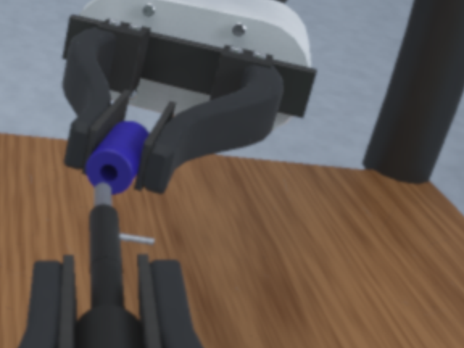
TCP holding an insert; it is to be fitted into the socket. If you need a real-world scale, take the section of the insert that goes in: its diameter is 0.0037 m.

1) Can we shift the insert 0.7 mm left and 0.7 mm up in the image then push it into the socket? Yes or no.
No. Swing the insert's tail end 15.5° left and 7.7° up in the image, pivoting on its tip. Then make that move, and slide it straight in.
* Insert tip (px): [102, 190]
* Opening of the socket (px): [108, 172]
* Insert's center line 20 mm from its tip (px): [104, 243]
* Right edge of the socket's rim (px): [117, 174]
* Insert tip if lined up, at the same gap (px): [99, 186]
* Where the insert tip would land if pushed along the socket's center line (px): [111, 176]
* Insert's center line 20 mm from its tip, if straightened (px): [77, 227]
